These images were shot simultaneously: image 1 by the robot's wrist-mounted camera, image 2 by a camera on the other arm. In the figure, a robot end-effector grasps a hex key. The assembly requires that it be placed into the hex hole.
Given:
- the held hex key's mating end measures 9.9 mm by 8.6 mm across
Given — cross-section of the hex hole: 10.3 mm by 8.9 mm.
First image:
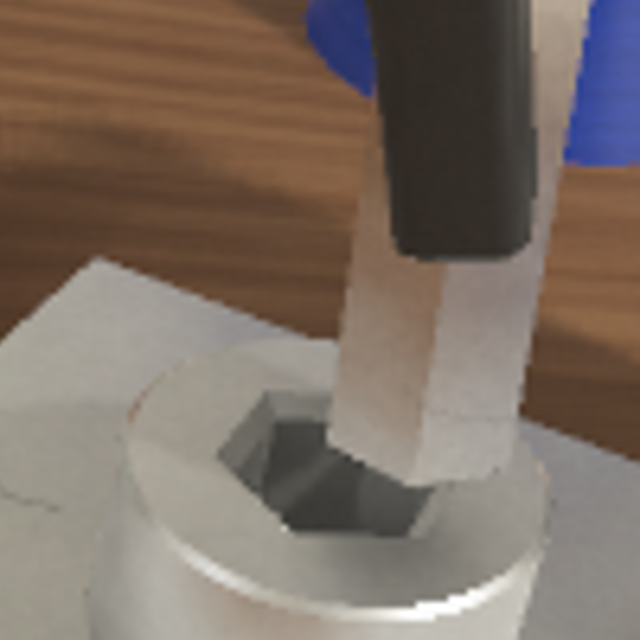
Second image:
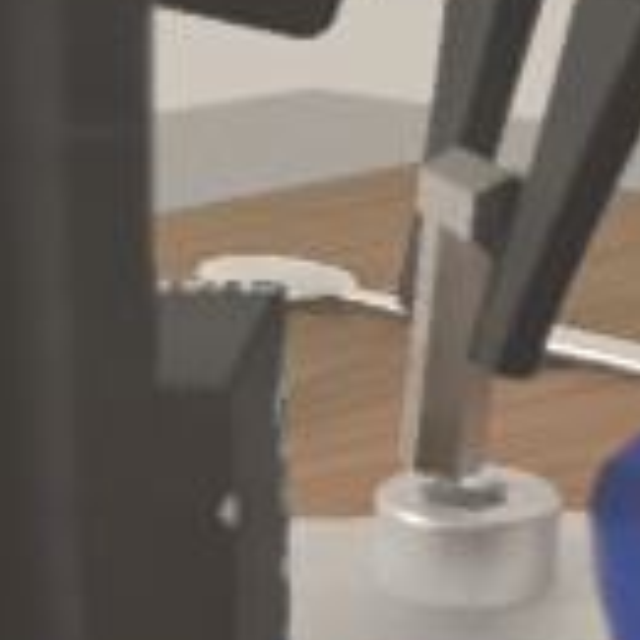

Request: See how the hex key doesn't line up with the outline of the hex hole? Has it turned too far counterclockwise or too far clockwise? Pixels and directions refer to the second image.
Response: counterclockwise

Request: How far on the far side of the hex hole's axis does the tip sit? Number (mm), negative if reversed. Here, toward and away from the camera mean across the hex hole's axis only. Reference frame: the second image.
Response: -0.5

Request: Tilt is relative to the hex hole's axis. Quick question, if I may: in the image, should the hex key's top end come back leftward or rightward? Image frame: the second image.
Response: It should come back 5° leftward.
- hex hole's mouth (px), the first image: [342, 461]
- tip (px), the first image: [421, 436]
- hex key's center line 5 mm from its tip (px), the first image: [435, 347]
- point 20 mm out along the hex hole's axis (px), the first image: [433, 104]
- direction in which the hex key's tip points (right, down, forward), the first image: [-0.17, 0.92, 0.35]
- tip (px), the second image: [440, 469]
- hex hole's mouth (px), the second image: [469, 492]
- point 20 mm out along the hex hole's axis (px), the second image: [471, 325]
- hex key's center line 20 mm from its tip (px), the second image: [458, 301]
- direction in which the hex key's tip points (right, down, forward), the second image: [-0.08, 0.94, 0.32]
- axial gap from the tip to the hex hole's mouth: 3.0 mm
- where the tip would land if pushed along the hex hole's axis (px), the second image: [439, 493]
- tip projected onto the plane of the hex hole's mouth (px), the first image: [407, 486]

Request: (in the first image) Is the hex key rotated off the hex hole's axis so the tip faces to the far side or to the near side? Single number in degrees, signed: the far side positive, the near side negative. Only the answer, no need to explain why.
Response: -1

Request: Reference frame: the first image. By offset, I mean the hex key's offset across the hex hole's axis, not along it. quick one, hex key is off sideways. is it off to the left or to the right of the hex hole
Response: to the right

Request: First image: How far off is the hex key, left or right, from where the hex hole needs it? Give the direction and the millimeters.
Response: 3.4 mm right
